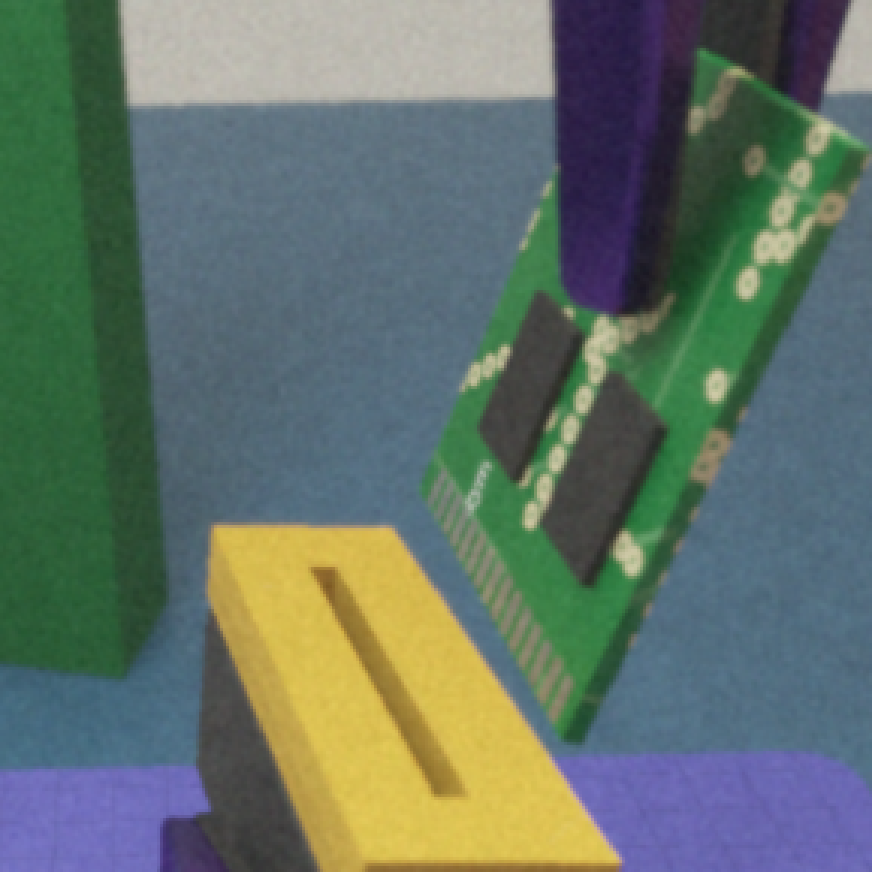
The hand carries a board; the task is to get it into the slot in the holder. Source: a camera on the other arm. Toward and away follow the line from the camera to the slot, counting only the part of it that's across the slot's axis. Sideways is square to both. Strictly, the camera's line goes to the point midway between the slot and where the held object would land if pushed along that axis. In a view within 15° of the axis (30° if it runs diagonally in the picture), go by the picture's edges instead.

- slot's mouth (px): x=380, y=664
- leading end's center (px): x=489, y=604
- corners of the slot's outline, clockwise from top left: x=308, y=563, x=337, y=563, x=473, y=795, x=437, y=795
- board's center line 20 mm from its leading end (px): x=590, y=382
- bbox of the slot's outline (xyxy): [308, 563, 473, 795]
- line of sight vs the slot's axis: 61°
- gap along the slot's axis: 5.5 mm
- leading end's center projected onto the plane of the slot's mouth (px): x=482, y=668
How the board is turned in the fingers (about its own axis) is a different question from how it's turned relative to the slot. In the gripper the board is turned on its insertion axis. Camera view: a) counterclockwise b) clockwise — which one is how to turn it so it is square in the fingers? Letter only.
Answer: a
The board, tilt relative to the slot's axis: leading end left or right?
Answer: left
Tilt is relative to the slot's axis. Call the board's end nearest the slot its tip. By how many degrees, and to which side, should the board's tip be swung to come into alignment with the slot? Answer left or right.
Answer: 15 degrees, right
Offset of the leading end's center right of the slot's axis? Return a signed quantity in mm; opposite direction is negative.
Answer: 7.6
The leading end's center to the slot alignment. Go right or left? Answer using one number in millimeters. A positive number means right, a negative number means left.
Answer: -7.6
